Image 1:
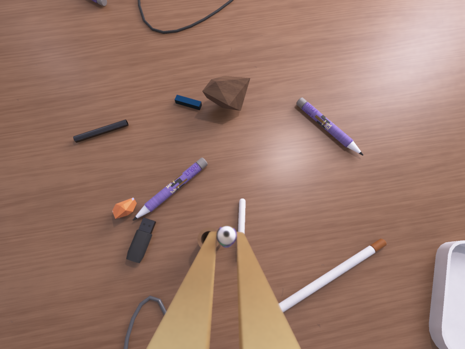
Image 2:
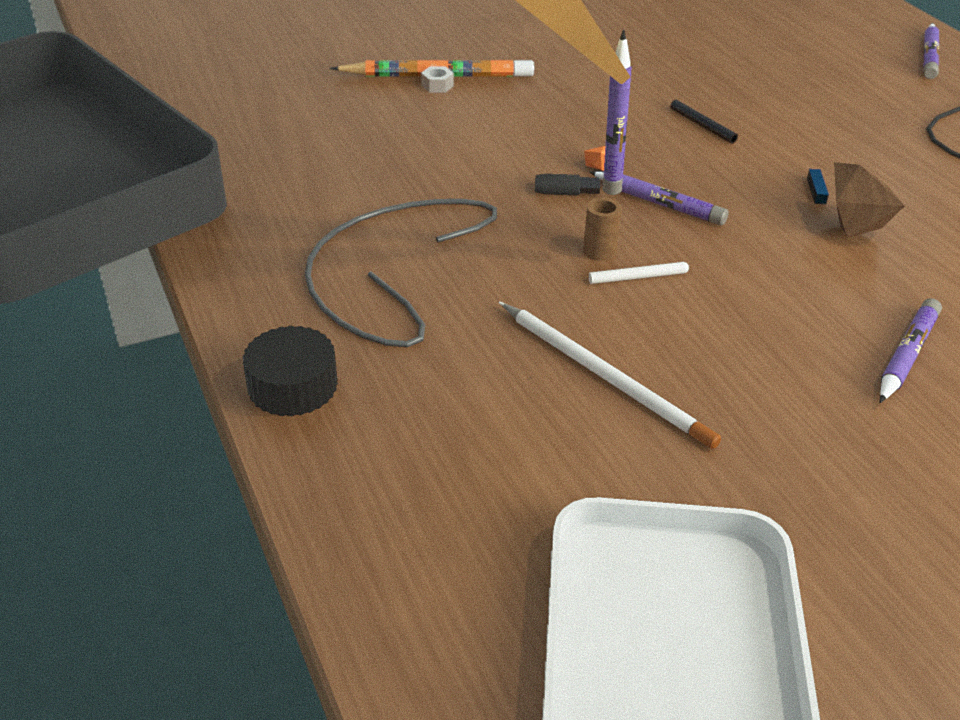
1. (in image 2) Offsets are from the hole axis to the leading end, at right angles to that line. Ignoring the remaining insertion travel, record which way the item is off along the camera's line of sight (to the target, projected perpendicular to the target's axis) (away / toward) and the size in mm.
Toward, 15.2 mm

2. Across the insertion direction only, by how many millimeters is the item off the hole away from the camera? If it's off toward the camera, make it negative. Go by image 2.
-15.2 mm

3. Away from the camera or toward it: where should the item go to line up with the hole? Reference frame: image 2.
Away from it

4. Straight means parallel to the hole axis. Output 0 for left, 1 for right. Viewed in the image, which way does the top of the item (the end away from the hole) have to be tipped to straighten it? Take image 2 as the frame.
1

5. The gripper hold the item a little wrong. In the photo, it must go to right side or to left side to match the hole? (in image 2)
Left side

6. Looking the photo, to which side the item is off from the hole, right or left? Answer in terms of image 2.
Right

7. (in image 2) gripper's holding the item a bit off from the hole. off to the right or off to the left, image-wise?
to the right

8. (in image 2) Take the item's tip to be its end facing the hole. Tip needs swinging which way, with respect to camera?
Toward the camera.

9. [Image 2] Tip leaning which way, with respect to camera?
Away from the camera.
